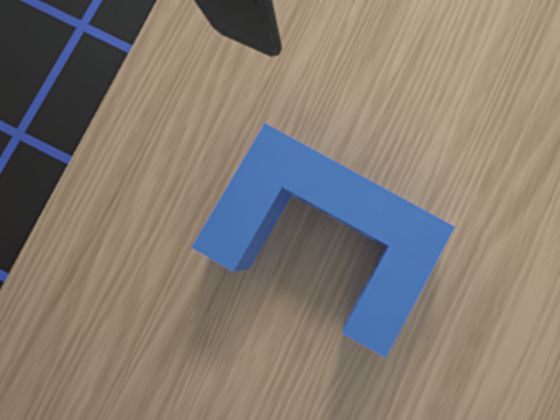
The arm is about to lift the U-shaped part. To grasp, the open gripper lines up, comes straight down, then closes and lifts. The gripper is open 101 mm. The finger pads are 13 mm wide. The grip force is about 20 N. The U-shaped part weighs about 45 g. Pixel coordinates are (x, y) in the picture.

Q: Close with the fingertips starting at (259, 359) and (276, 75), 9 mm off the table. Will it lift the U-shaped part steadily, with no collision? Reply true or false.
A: true
